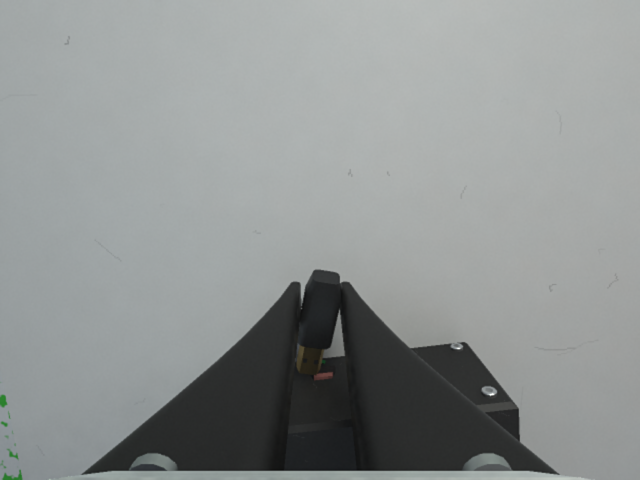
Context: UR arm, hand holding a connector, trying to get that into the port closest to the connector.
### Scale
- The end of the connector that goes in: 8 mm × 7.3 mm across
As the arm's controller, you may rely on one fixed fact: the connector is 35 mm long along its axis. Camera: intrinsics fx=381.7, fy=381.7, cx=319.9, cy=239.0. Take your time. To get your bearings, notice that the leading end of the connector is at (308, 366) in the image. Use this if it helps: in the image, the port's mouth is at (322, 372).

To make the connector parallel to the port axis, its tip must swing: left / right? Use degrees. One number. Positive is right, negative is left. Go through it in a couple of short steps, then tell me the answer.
Tip at (308, 366)
30 mm back along its center line: (323, 291)
If it were straight, that would be at (295, 281)
The difference has a component of 25.9 px right
At about 3.21 px/mm, that's 25.9 / 3.21 = 8.1 mm
Its tail end leans asin(8.1 / 30) = 16° that way, so its tip points left
=> +16
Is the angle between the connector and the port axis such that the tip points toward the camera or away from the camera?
Away
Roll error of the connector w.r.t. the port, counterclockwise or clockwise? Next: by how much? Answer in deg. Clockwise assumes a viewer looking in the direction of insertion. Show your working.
Across its tip, its midline runs from (296, 365) to (319, 368)
Matched to the port, that would run from (296, 365) to (319, 368)
So it's rolled about 0°
=> 0 deg
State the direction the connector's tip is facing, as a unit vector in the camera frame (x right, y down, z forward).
[-0.17, 0.90, 0.41]
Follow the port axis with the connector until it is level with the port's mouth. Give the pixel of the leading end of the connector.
(309, 374)
